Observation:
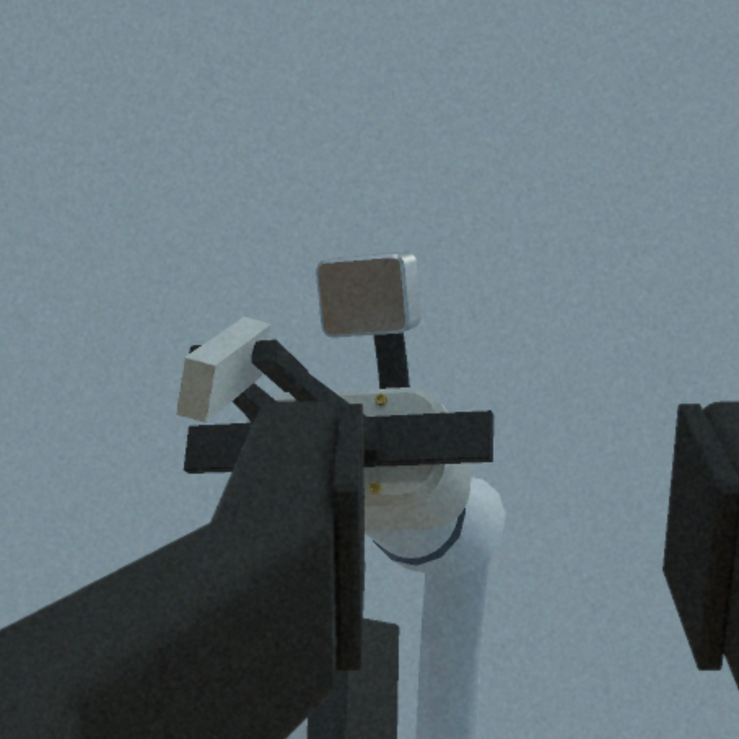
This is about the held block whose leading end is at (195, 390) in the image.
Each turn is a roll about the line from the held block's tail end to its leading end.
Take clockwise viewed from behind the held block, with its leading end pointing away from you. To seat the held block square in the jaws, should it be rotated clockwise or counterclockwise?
Clockwise
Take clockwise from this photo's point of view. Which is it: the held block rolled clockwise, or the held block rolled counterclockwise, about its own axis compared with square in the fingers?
Clockwise
